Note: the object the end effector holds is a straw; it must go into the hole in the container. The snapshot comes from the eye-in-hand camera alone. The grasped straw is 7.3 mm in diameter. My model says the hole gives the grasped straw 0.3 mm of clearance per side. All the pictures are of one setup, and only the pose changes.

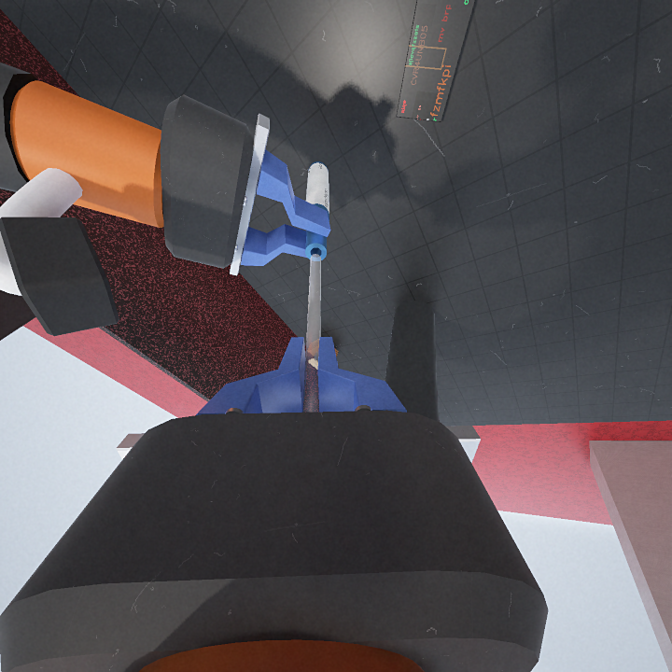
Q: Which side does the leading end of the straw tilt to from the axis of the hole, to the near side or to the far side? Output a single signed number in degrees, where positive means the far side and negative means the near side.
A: 0
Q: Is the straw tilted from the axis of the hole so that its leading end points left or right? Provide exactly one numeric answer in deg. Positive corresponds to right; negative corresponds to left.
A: 0
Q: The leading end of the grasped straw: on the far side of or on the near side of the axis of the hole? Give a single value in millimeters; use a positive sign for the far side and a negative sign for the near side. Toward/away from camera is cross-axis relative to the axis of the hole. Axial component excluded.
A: 0
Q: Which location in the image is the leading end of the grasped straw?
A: [315, 258]
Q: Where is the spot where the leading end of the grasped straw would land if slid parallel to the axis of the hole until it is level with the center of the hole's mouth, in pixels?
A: [316, 252]

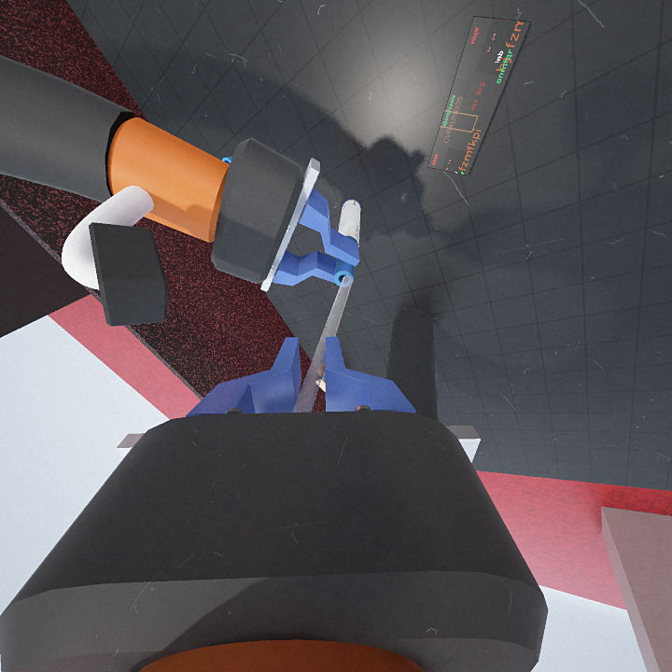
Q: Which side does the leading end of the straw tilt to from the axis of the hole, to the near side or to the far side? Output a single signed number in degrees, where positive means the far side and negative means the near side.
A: 6
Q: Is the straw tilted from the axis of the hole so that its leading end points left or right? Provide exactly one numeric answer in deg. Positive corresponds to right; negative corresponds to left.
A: 7
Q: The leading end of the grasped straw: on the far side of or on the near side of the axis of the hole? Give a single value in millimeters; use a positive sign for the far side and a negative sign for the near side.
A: -5
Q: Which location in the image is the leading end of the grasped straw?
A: [348, 279]
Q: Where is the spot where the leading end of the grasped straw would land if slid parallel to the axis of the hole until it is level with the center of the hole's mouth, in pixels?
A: [348, 274]

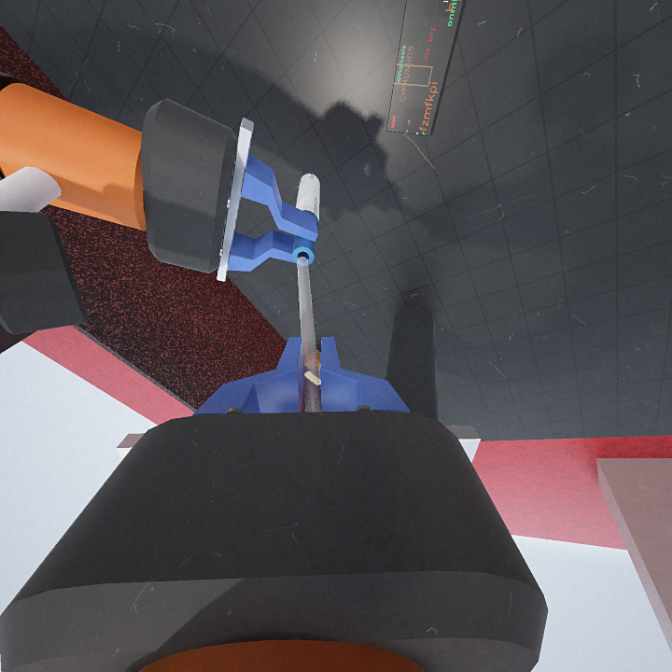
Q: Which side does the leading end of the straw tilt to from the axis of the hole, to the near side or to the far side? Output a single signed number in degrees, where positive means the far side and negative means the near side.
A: -1
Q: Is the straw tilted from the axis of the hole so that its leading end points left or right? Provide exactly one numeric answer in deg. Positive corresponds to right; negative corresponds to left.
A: -6
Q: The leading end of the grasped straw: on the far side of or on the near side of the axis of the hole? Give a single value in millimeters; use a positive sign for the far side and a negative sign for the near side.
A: 2
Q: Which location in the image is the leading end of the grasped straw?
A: [302, 261]
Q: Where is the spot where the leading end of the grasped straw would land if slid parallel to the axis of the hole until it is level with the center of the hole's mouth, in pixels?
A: [302, 259]

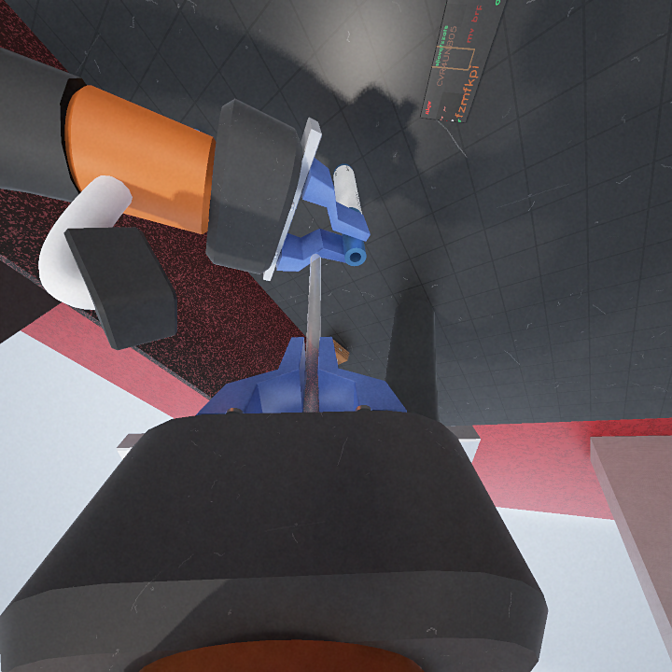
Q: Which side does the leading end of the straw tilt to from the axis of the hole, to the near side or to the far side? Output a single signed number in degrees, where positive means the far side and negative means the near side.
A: 0
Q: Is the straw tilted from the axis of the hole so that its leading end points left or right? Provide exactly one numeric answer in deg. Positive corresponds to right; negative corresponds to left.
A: 1
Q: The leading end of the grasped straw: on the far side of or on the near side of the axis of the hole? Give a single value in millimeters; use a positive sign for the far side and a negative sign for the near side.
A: -2
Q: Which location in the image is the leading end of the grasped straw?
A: [315, 258]
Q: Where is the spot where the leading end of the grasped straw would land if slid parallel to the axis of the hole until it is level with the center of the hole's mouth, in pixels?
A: [315, 258]

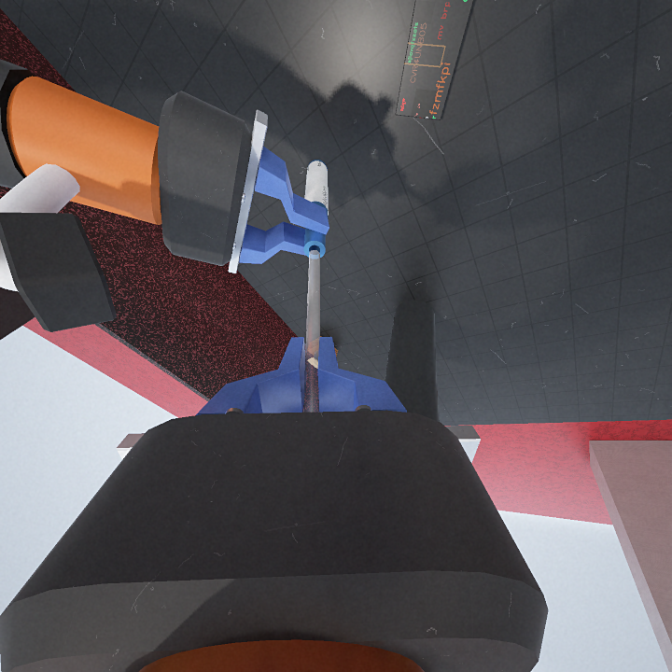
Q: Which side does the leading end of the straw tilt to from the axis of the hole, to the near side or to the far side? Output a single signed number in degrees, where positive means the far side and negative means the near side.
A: -2
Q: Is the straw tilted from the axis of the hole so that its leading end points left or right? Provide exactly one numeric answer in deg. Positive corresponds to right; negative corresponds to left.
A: -1
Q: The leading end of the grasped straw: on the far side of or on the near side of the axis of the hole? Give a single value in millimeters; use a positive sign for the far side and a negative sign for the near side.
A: -2
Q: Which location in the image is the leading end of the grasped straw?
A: [314, 254]
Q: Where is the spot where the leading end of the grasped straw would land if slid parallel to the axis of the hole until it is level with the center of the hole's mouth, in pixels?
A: [314, 247]

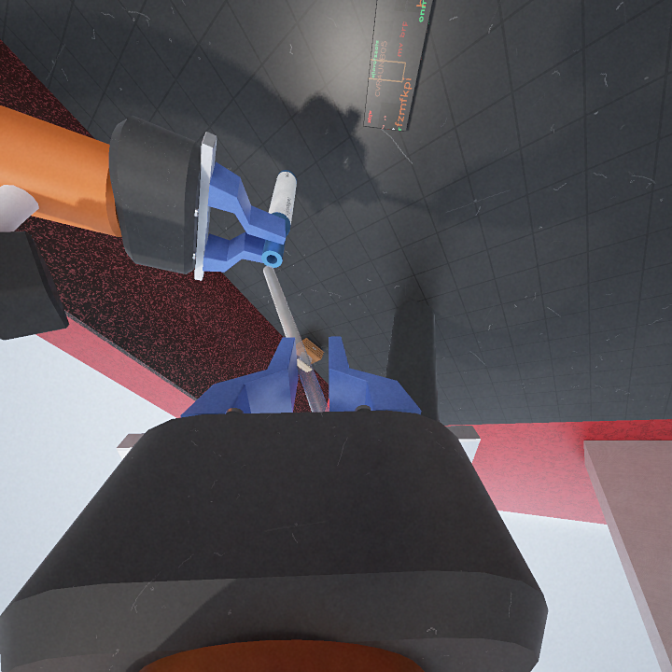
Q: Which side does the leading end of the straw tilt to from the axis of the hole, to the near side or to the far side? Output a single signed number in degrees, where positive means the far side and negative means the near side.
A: 11
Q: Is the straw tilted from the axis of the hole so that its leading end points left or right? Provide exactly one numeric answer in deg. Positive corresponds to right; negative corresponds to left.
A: -17
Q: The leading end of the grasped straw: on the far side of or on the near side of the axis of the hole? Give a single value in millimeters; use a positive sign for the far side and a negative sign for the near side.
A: -4
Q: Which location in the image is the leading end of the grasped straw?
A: [268, 270]
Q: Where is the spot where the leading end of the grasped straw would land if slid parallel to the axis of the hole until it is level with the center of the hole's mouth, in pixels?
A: [271, 254]

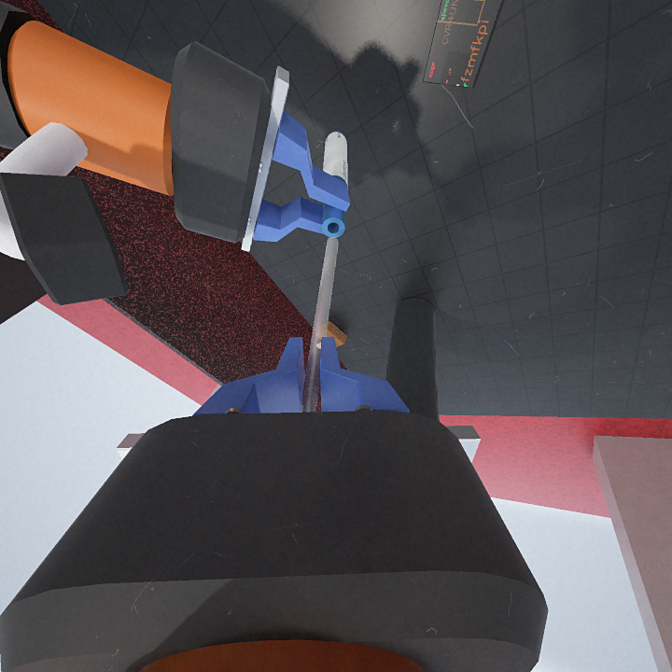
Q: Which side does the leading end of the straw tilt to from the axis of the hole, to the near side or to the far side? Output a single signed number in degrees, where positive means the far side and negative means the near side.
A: -7
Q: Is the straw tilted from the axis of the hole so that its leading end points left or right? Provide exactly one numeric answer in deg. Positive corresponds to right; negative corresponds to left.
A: 5
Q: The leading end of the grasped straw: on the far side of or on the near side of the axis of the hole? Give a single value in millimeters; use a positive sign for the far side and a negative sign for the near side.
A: 2
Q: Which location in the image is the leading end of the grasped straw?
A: [332, 241]
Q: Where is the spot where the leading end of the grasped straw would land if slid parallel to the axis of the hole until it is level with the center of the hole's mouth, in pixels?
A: [333, 230]

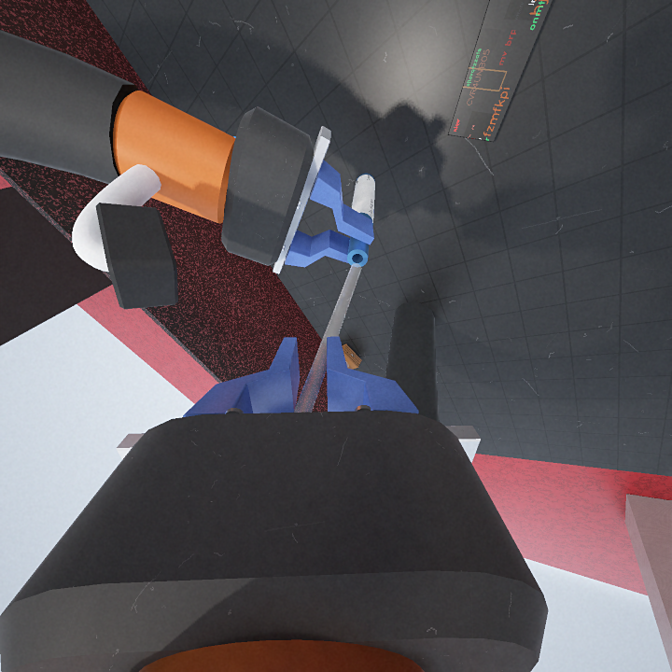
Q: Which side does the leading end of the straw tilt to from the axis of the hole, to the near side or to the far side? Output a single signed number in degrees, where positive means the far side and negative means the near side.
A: 2
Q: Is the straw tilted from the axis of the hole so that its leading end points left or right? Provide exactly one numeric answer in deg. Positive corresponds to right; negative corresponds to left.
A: 9
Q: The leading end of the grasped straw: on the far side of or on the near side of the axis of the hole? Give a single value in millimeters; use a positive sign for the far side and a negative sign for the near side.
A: 0
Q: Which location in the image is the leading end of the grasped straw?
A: [356, 267]
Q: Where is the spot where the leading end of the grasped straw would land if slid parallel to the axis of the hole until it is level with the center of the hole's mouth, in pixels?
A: [357, 258]
